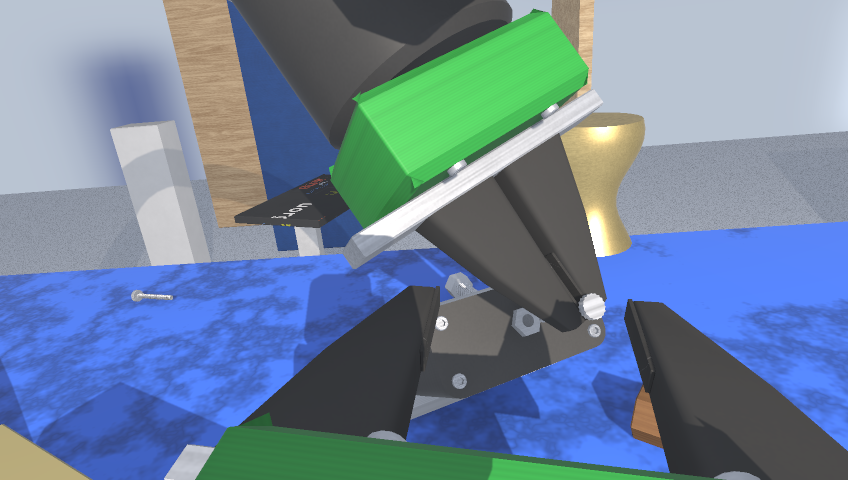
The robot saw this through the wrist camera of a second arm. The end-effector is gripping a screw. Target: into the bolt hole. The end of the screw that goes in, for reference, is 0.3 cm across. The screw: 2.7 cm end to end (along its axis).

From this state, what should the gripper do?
It's lined up and straight, so slide it straight in.
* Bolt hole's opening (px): (528, 320)
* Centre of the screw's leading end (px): (542, 317)
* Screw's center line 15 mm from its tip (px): (569, 311)
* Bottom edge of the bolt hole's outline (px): (529, 327)
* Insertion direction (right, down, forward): [-0.31, 0.26, 0.91]
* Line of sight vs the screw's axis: 32°
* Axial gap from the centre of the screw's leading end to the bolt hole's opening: 8.2 mm
